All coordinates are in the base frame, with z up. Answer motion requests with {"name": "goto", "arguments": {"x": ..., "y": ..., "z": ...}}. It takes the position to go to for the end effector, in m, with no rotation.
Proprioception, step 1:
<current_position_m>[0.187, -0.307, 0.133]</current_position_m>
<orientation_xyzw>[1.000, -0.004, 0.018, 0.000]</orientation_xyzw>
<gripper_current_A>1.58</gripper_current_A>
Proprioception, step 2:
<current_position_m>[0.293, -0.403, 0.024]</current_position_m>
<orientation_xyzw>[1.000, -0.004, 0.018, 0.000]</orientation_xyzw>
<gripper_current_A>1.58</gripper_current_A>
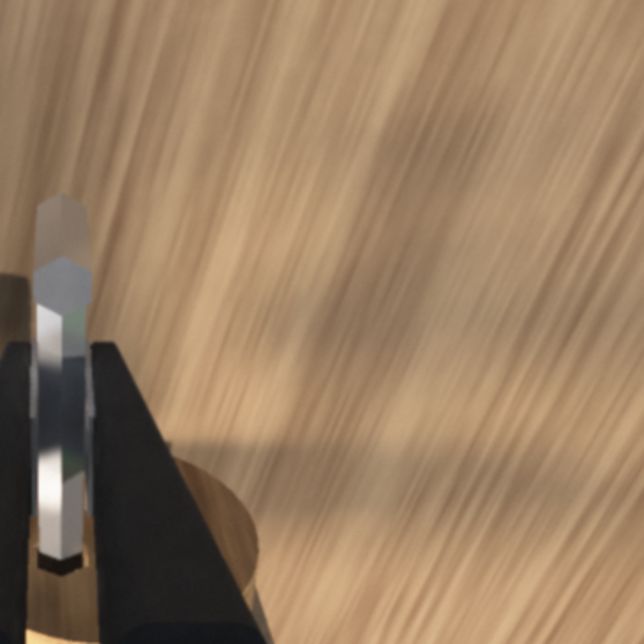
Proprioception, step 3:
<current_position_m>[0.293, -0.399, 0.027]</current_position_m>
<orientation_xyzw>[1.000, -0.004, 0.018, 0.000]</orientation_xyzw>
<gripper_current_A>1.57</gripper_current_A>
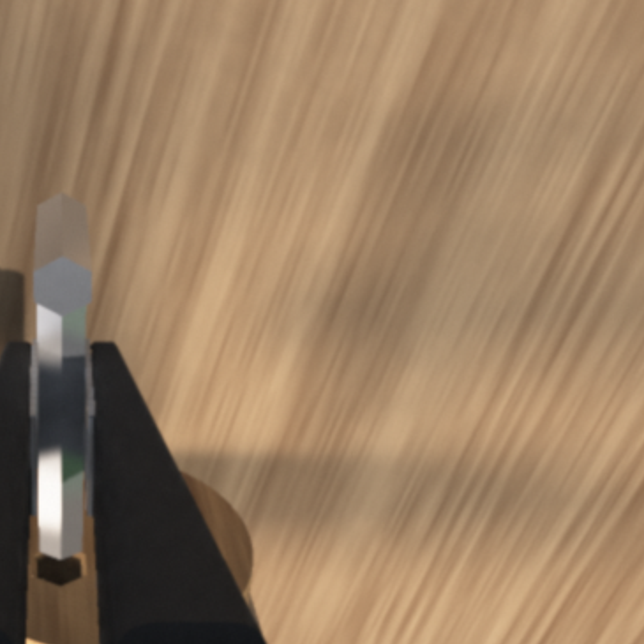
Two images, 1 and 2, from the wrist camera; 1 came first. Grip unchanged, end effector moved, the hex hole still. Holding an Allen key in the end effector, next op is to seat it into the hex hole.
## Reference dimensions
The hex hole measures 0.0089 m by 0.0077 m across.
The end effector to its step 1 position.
{"name": "goto", "arguments": {"x": 0.187, "y": -0.307, "z": 0.133}}
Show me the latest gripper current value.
1.57 A
